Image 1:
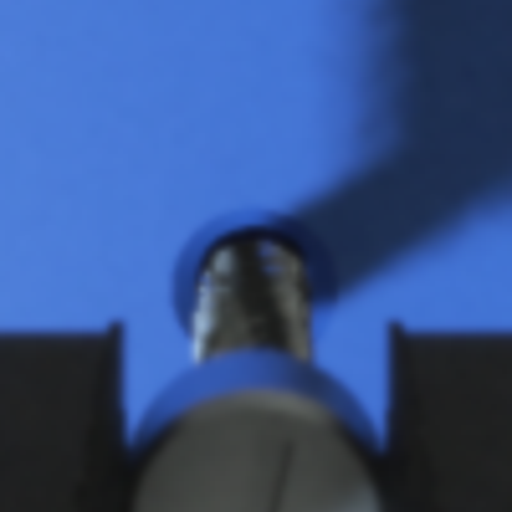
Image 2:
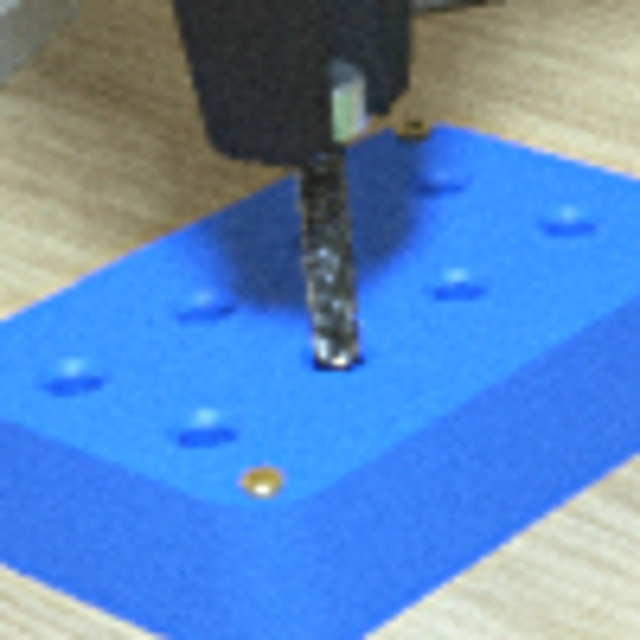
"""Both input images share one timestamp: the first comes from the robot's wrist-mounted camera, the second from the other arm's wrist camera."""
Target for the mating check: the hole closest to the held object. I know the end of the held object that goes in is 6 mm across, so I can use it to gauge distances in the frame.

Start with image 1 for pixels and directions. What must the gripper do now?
It's lined up and straight, so push it straight in.
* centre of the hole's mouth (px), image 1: (254, 289)
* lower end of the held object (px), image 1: (254, 291)
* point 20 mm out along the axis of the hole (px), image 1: (254, 408)
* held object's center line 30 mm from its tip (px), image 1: (255, 484)
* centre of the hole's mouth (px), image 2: (337, 353)
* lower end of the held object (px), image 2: (337, 352)
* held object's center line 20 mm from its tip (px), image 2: (323, 197)
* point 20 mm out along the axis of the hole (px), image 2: (322, 198)
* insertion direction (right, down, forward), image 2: [0.05, 0.86, 0.51]
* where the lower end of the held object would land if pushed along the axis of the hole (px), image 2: (337, 354)
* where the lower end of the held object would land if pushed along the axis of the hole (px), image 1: (254, 290)

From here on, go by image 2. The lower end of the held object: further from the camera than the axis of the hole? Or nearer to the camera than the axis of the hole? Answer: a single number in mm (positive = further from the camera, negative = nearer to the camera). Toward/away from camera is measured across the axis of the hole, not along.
0
